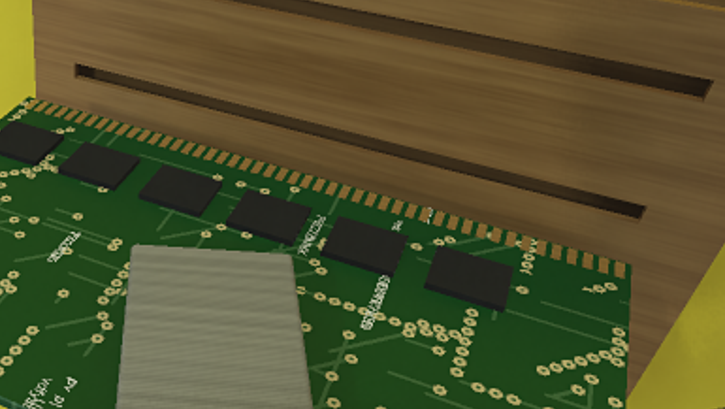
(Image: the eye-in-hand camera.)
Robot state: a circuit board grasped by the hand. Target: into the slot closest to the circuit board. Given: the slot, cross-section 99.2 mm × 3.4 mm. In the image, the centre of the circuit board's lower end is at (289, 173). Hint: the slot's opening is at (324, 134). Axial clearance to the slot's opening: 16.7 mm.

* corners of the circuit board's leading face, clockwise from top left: (41, 99), (611, 258), (606, 267), (41, 107)
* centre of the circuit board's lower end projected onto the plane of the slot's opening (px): (318, 125)

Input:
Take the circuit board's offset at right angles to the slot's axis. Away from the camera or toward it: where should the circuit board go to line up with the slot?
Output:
Away from it

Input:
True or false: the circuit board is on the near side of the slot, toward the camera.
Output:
True

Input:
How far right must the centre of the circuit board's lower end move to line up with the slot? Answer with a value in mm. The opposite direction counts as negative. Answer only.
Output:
2

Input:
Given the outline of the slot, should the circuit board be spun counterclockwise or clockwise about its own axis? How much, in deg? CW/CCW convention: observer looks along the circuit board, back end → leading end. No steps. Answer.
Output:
0 deg

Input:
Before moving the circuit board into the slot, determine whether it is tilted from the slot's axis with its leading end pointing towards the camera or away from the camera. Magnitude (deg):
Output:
0 deg

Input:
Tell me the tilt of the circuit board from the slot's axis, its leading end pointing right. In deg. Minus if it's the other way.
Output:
1
